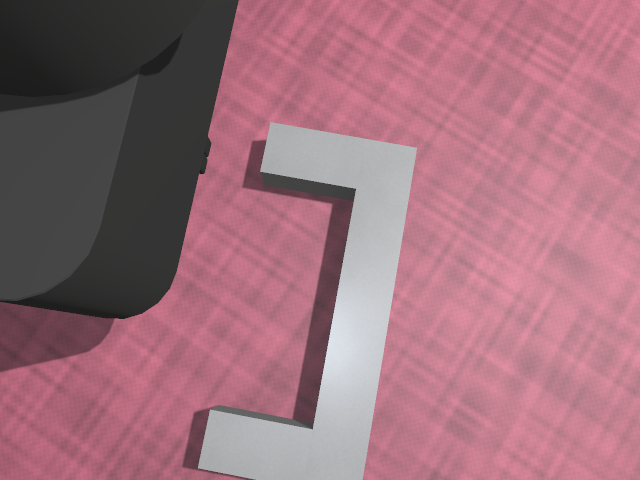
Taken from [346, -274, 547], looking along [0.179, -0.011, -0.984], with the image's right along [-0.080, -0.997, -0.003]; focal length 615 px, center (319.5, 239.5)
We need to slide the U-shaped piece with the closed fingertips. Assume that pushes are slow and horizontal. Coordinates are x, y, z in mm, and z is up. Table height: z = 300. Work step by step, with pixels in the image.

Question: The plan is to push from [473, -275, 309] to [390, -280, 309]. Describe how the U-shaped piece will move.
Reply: Center of mass: [333, 306]
Path: [299, 45] to [326, 239]
Looking along the push, its line passes 1 mm left of the center of mass.
That leaves almost no lever to turn it.
Answer: It slides along with almost no turn.
